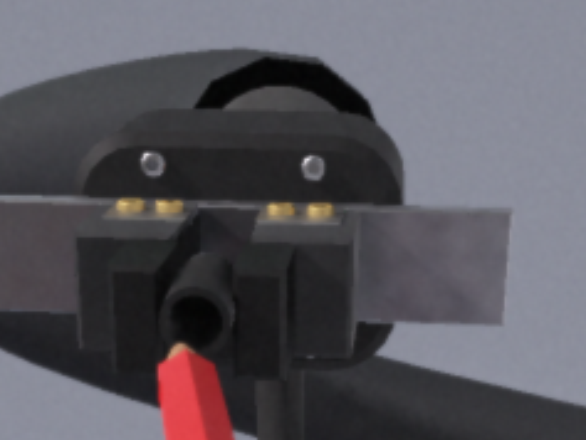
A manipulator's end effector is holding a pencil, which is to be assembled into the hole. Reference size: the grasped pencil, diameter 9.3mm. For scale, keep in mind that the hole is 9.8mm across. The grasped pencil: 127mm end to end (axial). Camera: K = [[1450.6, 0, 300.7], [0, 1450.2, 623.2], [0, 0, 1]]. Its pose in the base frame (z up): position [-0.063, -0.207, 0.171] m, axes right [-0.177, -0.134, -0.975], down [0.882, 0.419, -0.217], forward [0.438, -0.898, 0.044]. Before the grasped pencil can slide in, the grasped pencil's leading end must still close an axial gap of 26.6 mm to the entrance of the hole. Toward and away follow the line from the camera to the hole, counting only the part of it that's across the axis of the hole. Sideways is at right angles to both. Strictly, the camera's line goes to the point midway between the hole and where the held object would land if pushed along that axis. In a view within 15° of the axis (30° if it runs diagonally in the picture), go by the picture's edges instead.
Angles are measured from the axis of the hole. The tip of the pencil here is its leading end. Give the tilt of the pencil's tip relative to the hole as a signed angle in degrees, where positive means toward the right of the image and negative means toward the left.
-8°
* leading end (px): (179, 344)
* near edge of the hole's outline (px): (204, 297)
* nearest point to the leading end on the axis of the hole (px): (179, 365)
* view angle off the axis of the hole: 15 degrees
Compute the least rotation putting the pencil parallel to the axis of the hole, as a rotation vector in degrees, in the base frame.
[9, 0, -1]
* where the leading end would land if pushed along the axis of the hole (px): (194, 302)
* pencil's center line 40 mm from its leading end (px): (195, 425)
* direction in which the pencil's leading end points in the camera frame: [-0.13, -0.44, 0.89]
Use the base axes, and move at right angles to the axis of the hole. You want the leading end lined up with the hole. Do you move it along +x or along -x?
+x
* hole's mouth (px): (194, 323)
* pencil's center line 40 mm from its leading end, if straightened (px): (148, 424)
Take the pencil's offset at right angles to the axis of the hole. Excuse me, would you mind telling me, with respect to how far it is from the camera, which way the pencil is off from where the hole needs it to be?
Too near the camera
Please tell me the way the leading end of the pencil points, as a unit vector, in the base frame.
[0.02, -0.96, 0.26]
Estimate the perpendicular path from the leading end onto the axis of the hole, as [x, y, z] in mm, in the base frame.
[3.5, -0.1, -0.6]
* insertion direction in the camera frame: [0.02, -0.44, 0.90]
